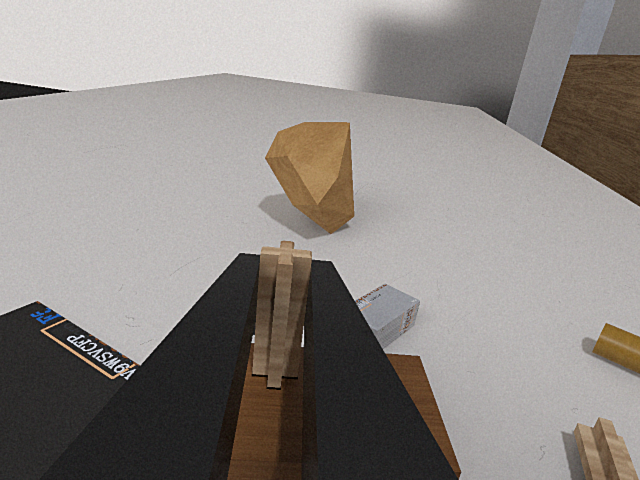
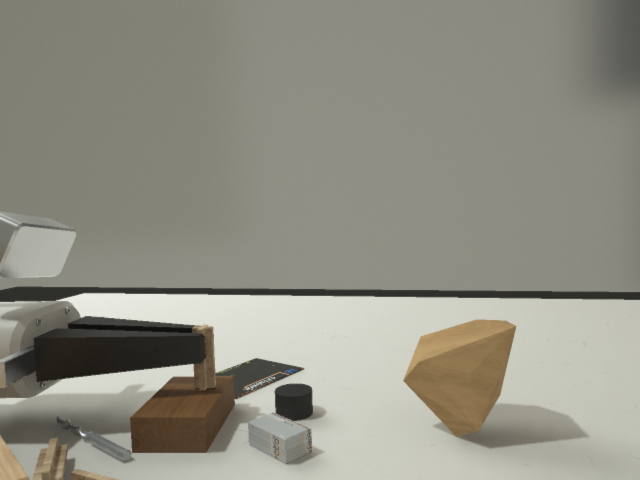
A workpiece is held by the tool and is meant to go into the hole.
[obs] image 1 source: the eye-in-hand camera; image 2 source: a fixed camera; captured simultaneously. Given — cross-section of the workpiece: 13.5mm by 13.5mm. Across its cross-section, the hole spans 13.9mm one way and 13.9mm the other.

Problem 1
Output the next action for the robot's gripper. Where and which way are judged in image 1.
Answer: It's lined up and straight, so slide it straight in.
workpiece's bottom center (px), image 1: (275, 372)
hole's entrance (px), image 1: (275, 373)
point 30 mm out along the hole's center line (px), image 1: (283, 287)
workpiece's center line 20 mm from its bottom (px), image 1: (280, 317)
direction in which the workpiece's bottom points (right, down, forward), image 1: [-0.12, 0.91, 0.40]
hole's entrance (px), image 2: (205, 387)
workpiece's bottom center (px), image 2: (205, 387)
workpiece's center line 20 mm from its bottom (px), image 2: (204, 358)
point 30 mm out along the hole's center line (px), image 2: (203, 343)
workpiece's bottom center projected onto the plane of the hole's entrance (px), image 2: (205, 387)
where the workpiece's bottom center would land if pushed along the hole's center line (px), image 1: (275, 373)
